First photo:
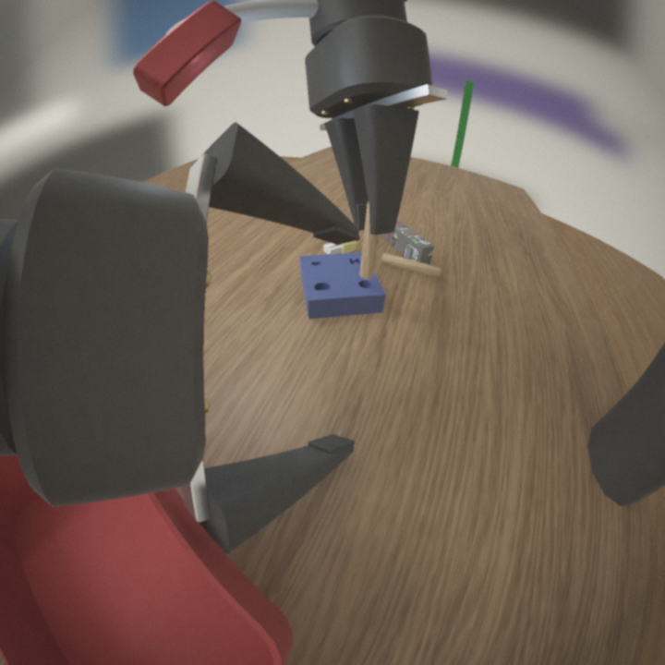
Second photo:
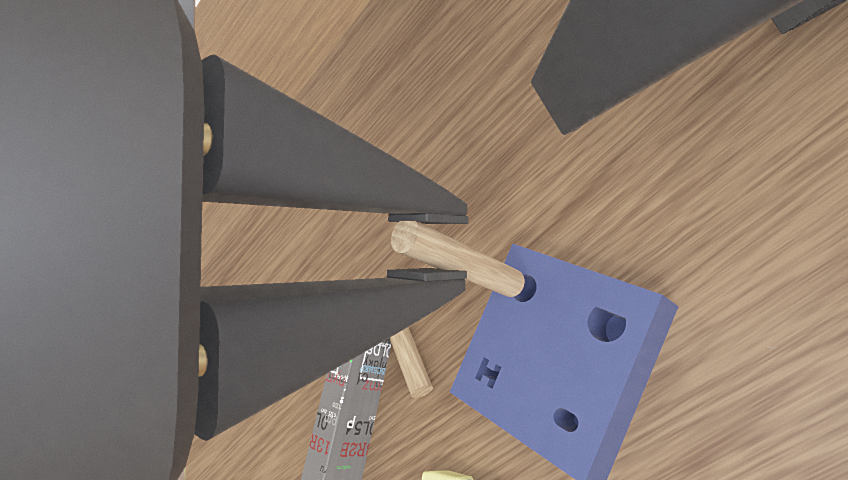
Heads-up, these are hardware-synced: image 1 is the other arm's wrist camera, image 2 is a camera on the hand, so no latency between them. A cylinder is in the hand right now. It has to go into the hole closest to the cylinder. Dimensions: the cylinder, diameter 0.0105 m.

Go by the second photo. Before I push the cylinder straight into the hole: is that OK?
Yes. It's lined up and straight, so slide it straight in.
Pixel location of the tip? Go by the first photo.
(366,275)
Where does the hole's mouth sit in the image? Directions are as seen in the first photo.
(365,284)
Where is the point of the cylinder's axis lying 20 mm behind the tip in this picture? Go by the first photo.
(369,252)
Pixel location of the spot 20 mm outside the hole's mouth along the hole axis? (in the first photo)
(368,262)
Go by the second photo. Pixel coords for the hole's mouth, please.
(523,288)
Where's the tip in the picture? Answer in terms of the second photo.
(511,282)
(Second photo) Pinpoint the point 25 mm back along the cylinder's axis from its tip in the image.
(473,265)
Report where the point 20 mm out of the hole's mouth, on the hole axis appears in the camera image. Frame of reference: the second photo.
(495,275)
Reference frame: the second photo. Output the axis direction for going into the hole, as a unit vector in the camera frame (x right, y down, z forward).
[0.64, 0.29, 0.71]
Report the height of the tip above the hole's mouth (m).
0.009
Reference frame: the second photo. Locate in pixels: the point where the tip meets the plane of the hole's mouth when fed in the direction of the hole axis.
(523,288)
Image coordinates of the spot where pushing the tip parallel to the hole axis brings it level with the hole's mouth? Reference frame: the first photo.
(365,284)
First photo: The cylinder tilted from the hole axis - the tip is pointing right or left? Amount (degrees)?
0.1° right
